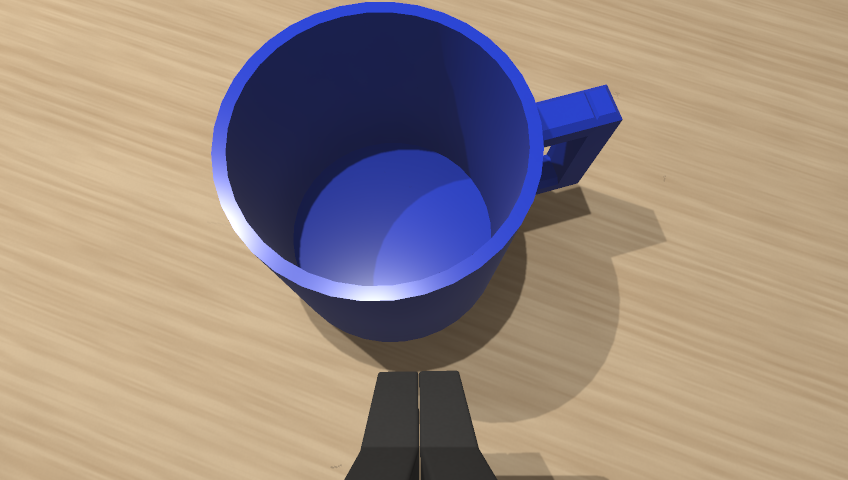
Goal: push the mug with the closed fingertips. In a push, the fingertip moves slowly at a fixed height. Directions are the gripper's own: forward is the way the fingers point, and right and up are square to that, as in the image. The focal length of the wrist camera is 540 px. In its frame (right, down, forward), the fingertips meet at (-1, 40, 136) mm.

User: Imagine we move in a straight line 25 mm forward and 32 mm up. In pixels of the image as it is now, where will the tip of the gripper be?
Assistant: (415, 243)

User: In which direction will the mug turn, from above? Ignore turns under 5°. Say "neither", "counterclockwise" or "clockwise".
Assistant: neither
